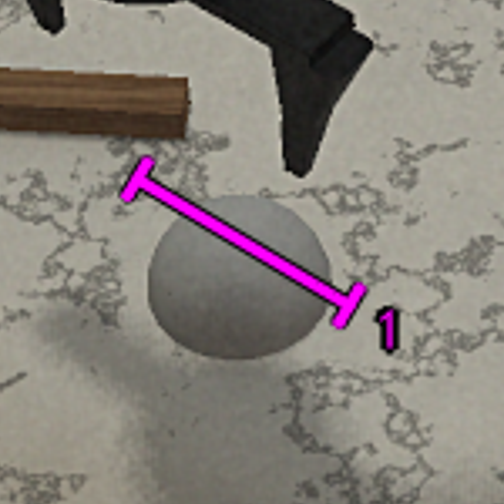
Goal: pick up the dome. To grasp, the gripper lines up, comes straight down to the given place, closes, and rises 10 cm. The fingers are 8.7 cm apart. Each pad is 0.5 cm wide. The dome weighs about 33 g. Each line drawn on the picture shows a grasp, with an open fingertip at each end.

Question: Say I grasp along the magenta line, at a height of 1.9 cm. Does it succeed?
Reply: No.
